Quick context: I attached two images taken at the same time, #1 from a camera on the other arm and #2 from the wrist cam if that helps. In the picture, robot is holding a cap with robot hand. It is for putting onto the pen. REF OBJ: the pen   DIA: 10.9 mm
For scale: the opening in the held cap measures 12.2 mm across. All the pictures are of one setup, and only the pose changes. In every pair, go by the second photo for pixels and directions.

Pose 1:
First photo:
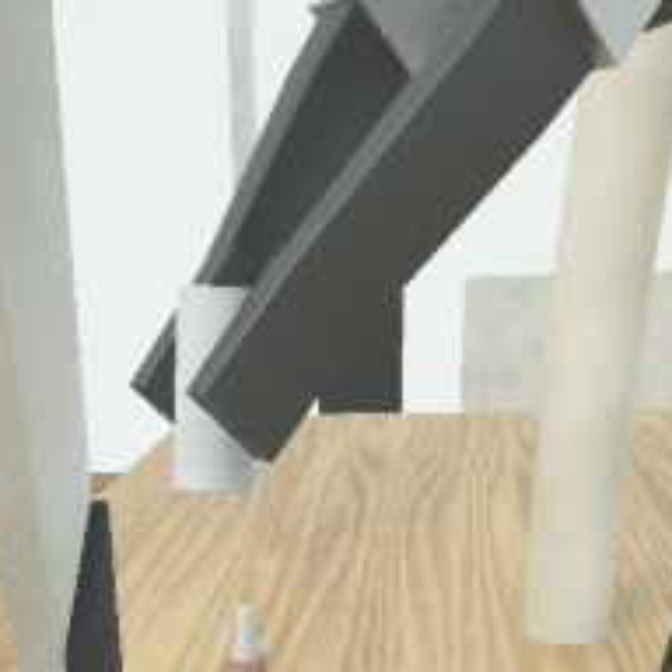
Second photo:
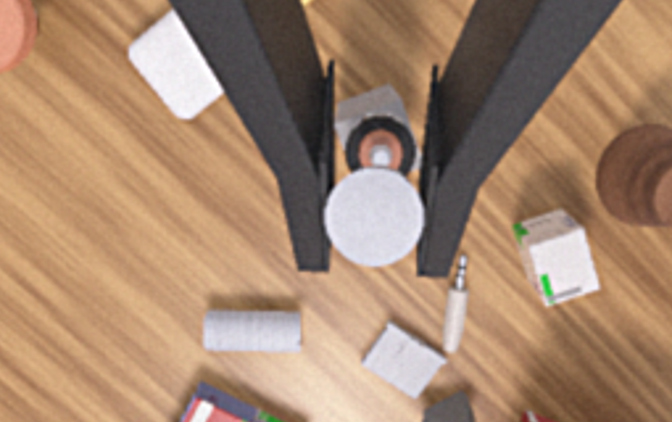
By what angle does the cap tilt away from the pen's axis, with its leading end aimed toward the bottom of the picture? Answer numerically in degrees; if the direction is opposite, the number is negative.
3
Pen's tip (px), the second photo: (380, 158)
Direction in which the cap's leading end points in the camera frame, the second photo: [0.03, -0.14, 0.99]
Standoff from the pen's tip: 25 mm

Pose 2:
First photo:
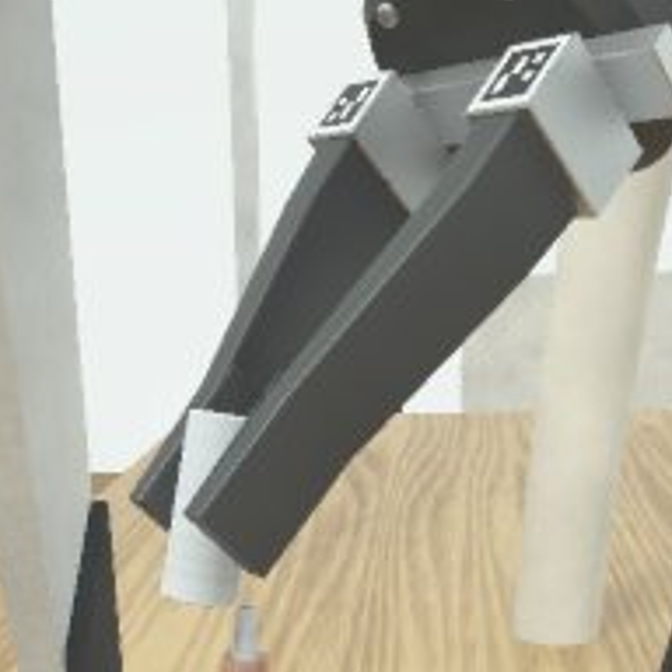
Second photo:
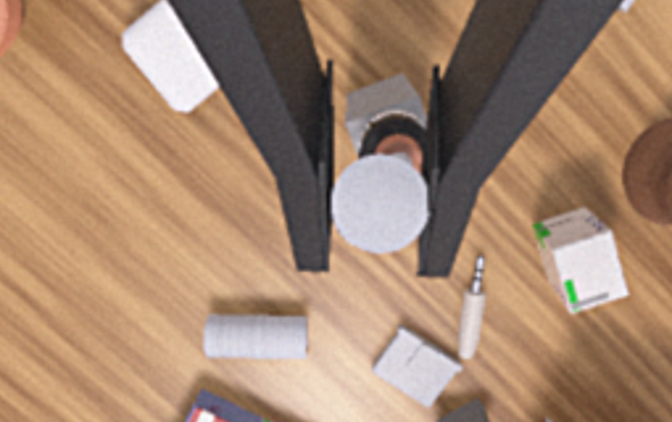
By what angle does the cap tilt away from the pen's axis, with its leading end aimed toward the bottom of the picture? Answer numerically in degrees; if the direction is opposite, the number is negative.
10
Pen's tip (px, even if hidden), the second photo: (401, 170)
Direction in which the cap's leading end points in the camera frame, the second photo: [-0.04, -0.06, 1.00]
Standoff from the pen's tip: 1 mm

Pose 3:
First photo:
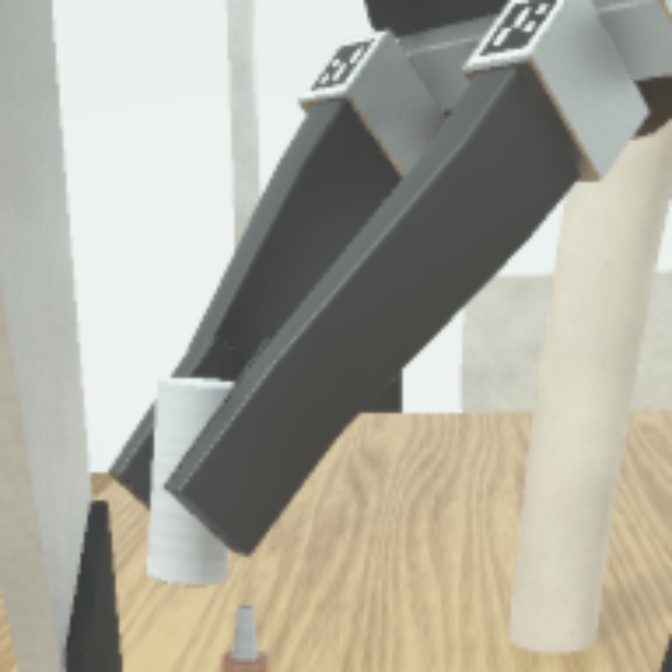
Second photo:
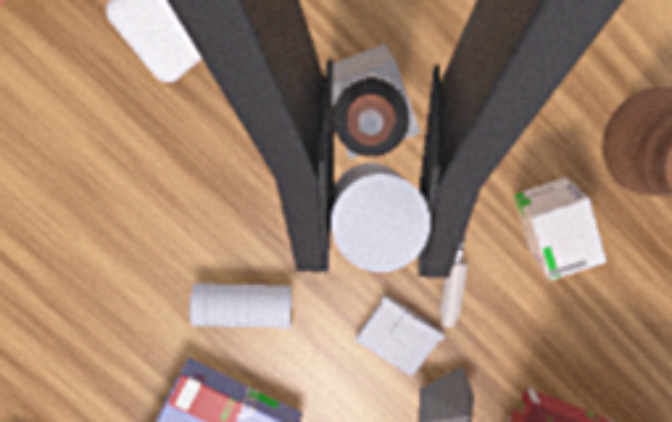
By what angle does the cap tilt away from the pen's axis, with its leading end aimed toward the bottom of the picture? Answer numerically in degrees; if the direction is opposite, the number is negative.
3
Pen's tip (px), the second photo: (370, 125)
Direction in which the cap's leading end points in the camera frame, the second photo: [-0.04, -0.18, 0.98]
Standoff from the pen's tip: 8 mm

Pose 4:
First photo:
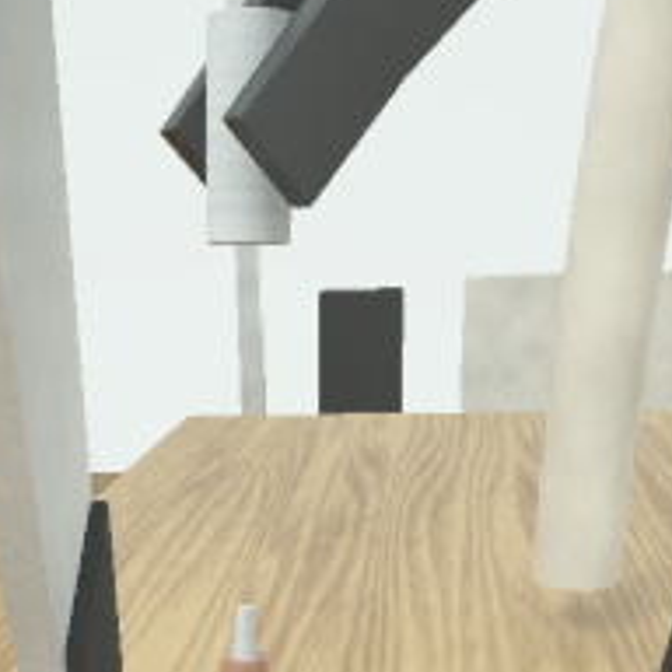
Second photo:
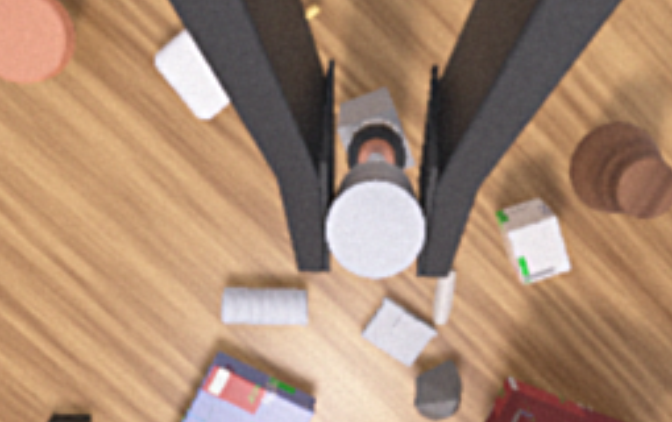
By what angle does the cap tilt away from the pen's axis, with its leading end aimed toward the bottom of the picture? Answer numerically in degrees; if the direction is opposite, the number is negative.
0
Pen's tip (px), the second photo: (376, 165)
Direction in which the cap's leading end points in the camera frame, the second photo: [0.01, -0.22, 0.97]
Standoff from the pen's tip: 69 mm

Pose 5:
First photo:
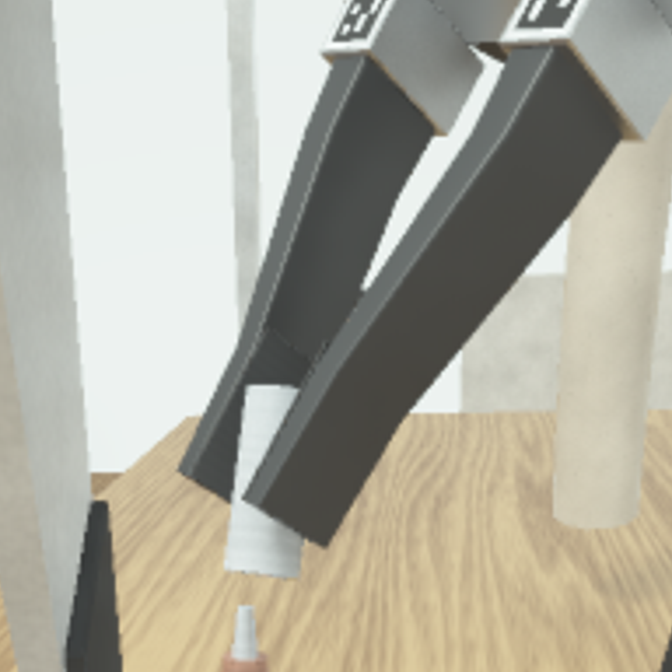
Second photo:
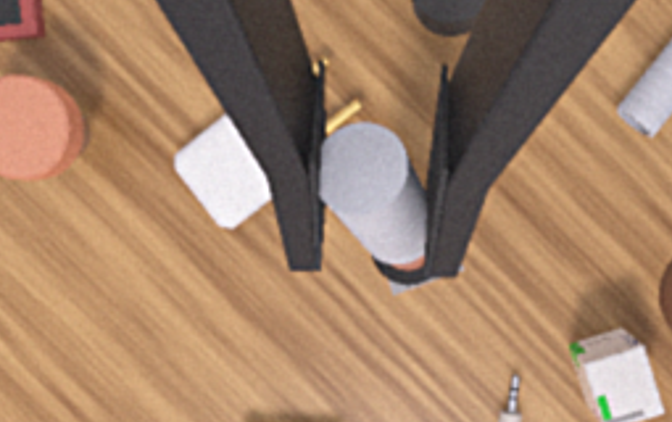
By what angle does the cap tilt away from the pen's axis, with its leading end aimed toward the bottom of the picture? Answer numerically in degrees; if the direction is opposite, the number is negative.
13
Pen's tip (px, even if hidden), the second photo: (401, 247)
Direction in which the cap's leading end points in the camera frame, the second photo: [0.21, 0.19, 0.96]
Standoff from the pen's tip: 6 mm
